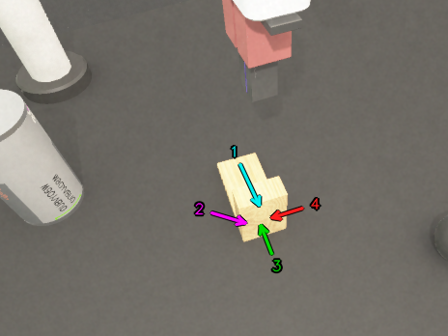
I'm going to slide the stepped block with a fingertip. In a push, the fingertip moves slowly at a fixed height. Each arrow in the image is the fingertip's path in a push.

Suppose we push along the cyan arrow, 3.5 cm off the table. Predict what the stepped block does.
It slides along with almost no turn.

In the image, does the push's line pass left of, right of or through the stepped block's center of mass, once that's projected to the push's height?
Through it

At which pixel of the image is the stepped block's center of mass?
(255, 200)

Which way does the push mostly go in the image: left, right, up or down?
down

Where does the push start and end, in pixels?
From (240, 164) to (259, 205)
